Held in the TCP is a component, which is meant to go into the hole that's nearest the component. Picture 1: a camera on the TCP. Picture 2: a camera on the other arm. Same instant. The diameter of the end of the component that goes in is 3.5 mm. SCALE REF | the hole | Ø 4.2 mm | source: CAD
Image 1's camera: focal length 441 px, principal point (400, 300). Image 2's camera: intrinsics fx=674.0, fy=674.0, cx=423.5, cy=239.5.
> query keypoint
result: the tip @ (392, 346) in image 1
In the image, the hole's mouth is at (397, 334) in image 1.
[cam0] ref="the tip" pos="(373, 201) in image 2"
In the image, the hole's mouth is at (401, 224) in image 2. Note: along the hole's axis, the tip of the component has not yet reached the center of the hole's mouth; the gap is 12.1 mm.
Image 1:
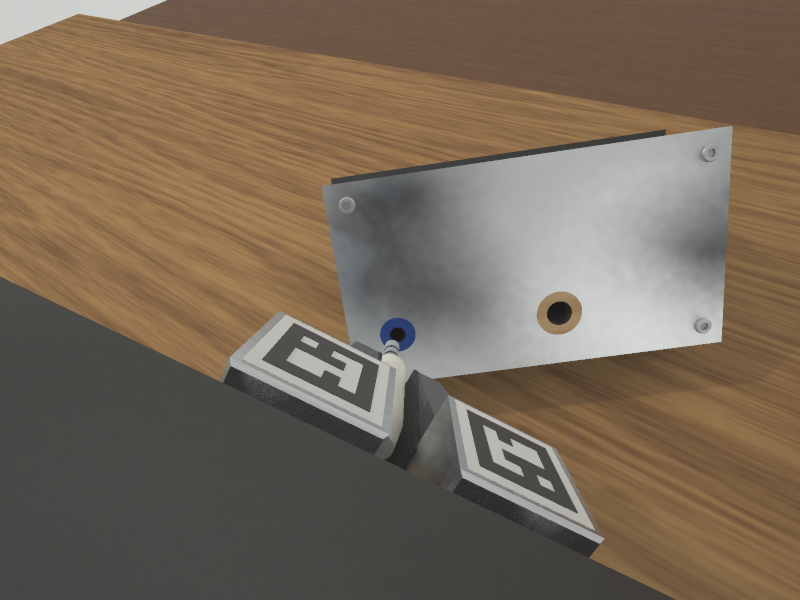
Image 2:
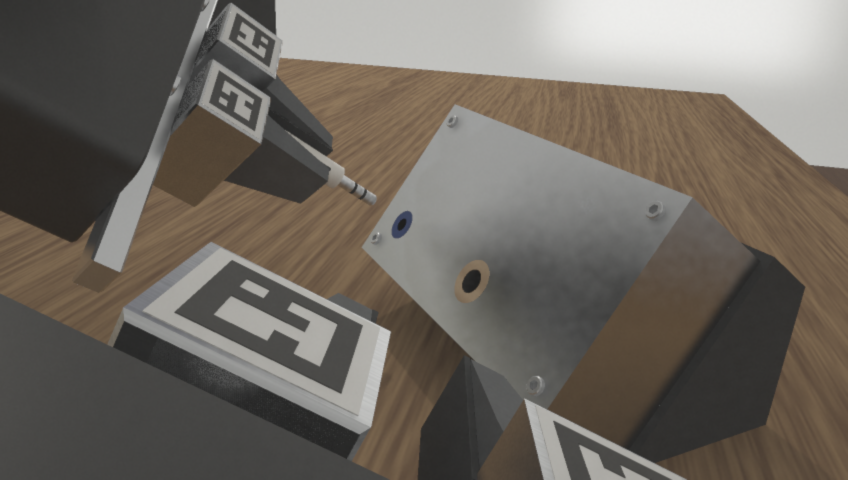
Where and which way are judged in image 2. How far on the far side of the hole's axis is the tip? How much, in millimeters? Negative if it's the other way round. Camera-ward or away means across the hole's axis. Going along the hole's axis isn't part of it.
1
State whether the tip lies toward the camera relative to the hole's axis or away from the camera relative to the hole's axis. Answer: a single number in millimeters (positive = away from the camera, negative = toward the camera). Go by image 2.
1
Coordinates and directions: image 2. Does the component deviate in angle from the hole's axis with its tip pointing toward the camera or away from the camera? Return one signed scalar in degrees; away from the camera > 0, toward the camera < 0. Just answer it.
-1
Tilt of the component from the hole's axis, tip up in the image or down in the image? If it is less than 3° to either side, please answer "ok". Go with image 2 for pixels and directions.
ok
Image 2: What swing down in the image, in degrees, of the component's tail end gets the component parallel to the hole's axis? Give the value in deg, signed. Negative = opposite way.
1
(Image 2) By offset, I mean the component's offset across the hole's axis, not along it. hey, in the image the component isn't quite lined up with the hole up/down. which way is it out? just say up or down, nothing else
up
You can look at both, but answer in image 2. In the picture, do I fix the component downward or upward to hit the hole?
Fix it downward in the picture.
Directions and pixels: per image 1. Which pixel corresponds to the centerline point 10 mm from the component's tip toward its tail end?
(390, 362)
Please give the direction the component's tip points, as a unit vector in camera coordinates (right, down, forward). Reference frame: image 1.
[0.03, -0.25, 0.97]
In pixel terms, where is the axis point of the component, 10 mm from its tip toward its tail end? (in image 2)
(347, 184)
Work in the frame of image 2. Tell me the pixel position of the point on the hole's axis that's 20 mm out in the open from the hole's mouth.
(351, 194)
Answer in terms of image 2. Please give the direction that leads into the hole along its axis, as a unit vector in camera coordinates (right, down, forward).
[0.71, 0.43, 0.56]
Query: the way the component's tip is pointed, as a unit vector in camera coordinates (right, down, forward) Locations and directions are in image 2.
[0.71, 0.45, 0.54]
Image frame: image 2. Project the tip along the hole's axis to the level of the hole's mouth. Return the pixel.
(403, 219)
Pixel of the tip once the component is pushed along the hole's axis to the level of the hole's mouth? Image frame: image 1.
(393, 329)
